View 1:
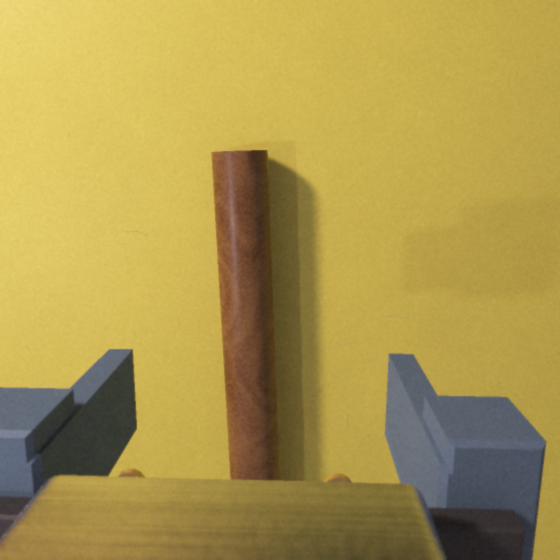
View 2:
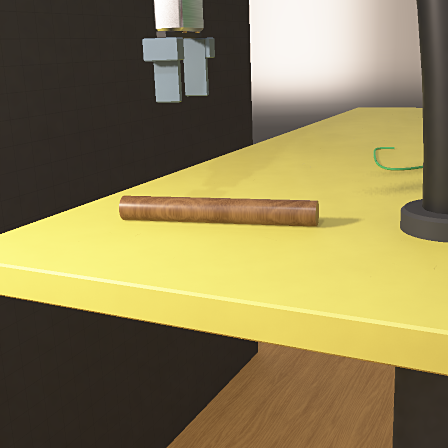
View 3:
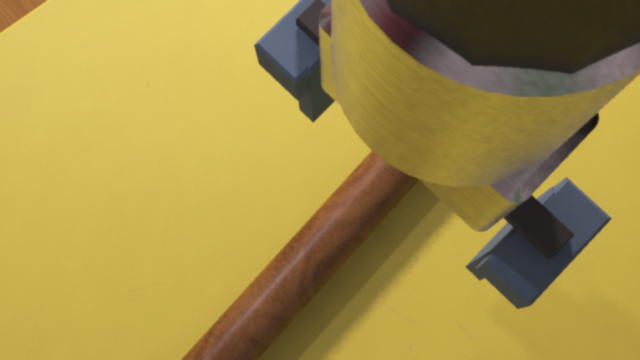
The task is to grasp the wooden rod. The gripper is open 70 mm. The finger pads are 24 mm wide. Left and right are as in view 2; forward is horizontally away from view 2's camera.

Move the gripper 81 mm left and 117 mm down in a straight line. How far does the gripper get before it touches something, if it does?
All the way
